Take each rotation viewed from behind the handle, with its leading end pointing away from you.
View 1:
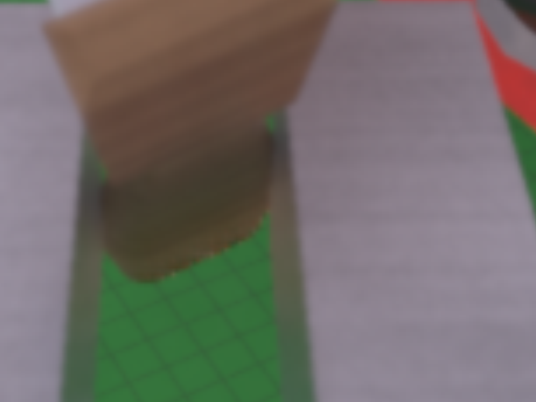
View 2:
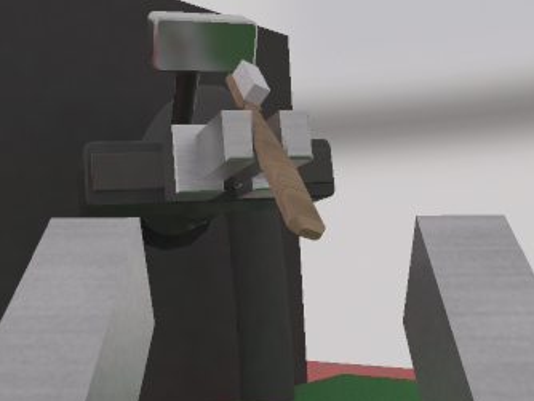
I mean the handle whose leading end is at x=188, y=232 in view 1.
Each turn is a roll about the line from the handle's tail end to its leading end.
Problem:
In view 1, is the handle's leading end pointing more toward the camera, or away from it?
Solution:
Away
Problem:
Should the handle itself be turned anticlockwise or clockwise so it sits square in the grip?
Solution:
Clockwise
